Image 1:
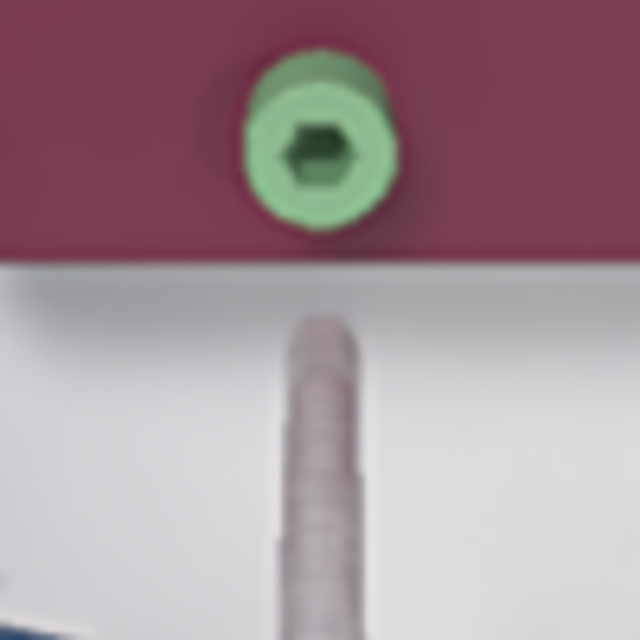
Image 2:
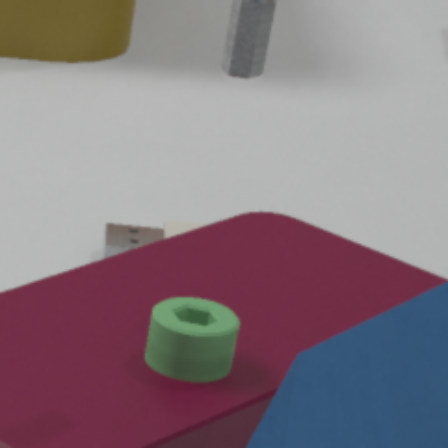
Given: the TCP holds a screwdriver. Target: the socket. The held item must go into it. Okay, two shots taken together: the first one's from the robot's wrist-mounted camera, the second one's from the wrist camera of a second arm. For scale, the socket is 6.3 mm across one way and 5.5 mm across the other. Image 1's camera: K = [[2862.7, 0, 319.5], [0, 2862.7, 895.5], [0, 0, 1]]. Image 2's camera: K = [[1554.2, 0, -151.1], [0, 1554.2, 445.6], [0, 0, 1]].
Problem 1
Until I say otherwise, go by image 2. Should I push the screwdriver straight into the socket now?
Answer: Yes. It's lined up and straight, so slide it straight in.
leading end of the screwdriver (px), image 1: (322, 346)
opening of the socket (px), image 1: (320, 158)
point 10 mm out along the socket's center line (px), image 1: (320, 207)
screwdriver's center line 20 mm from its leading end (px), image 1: (322, 477)
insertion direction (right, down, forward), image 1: [0.00, -0.60, 0.80]
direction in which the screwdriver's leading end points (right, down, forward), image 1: [0.00, -0.60, 0.80]
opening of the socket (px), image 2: (196, 314)
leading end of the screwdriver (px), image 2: (241, 73)
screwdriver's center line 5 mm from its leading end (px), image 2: (248, 35)
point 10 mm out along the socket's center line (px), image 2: (208, 250)
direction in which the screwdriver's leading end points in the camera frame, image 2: [-0.05, 0.86, 0.51]
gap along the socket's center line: 35 mm
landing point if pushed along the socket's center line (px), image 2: (196, 314)
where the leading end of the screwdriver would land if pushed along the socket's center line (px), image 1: (322, 157)
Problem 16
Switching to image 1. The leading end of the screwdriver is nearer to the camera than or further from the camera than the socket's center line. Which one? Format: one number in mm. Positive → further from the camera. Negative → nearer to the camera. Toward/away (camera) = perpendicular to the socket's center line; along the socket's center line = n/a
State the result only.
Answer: 0
